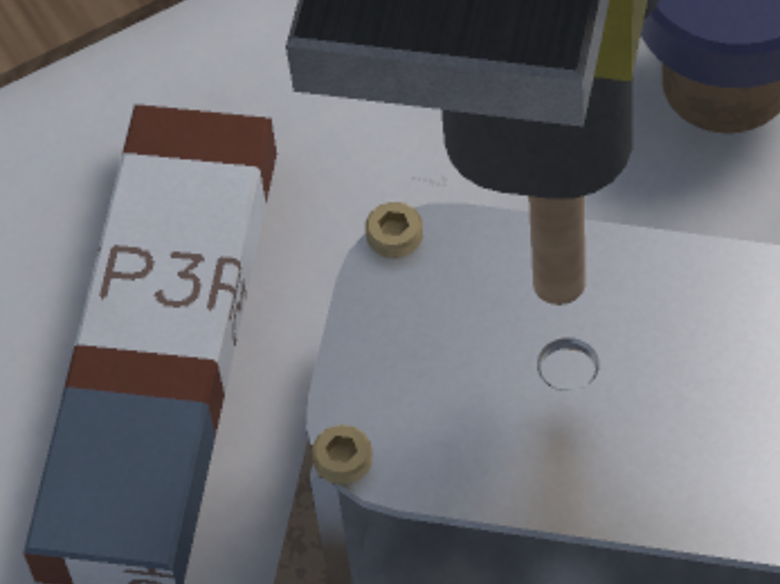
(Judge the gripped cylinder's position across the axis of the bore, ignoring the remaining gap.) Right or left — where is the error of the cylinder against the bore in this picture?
Left
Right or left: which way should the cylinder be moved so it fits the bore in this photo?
right
